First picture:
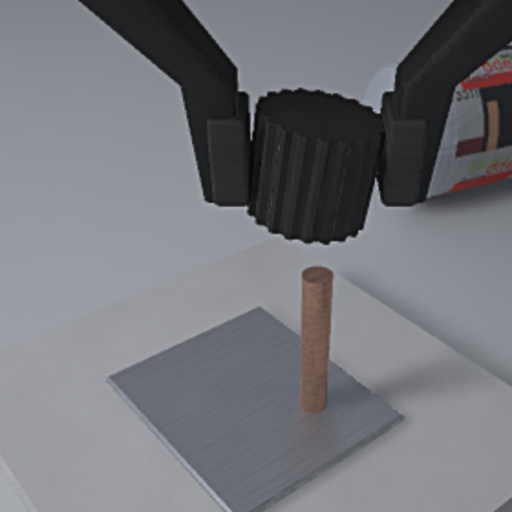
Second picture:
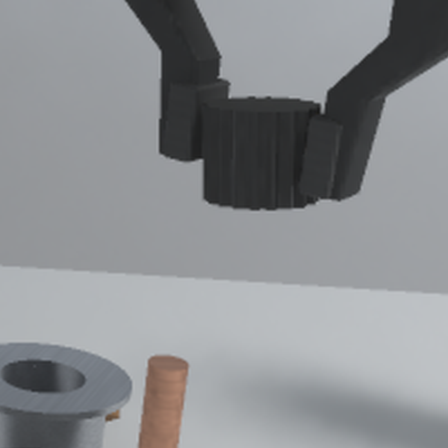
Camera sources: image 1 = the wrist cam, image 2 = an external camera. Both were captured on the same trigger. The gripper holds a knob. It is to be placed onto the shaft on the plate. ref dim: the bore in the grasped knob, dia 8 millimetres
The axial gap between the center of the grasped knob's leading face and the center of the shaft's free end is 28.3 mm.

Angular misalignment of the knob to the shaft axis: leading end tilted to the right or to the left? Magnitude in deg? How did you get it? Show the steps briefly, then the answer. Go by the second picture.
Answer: Leading end at (260, 199)
10 mm back along its center line: (261, 145)
If it were straight, that would be at (268, 147)
The difference has a component of 7.0 px to the left
At about 5.3 px/mm, that's 7.0 / 5.3 = 1.3 mm
Its tail end leans asin(1.3 / 10) = 7° that way, so its leading end points to the right
Answer: 7° right
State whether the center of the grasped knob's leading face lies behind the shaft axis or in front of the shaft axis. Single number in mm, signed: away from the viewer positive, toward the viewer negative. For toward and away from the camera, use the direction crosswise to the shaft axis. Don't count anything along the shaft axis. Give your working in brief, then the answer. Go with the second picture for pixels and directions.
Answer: The second picture: leading end at (260, 199), shaft at (168, 362)
The first picture: leading end at (305, 212), shaft at (317, 274)
Let g be the gap along the axis, d the offset away from the second picture's camera, and s the offset to the right in the second picture
s ≈ 13.0 mm
In the second picture it looks 33.3 mm out along the axis: 0.93 g + 0.36 d - 0.01 s = 33.3
In the first picture it looks 11.2 mm out along the axis: 0.84 g - 0.48 d - 0.25 s = 11.2
Solving: g = 28.4 mm, d = 19.6 mm
Answer: 19.6
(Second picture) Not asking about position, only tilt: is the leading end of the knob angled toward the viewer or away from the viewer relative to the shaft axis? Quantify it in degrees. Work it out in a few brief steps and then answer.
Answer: Leading end at (260, 199)
10 mm back along its center line: (261, 145)
If it were straight, that would be at (268, 147)
The difference has a component of 0.7 px away from the viewer
At about 1.18 px/mm, that's 0.7 / 1.18 = 0.6 mm
Its tail end leans asin(0.6 / 10) = 3° that way, so its leading end points toward the viewer
Answer: 3° toward
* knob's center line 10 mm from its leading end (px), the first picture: (314, 159)
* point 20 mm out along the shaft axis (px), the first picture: (320, 196)
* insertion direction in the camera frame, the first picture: [0.00, 0.70, 0.71]
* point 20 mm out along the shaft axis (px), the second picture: (181, 260)
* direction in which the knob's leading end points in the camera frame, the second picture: [-0.02, 0.92, 0.39]
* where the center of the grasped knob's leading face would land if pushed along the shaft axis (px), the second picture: (240, 337)
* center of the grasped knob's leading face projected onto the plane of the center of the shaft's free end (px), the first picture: (303, 334)
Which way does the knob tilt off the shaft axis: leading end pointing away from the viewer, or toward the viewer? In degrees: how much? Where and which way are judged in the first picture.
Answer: 0°
